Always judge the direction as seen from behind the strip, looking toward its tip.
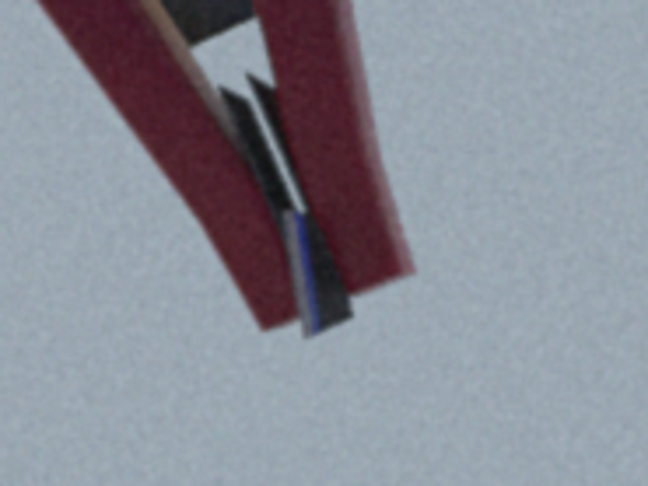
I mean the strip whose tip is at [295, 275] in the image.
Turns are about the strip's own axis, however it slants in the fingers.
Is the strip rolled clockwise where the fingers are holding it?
no
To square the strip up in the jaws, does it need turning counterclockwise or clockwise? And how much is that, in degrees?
clockwise, 15°
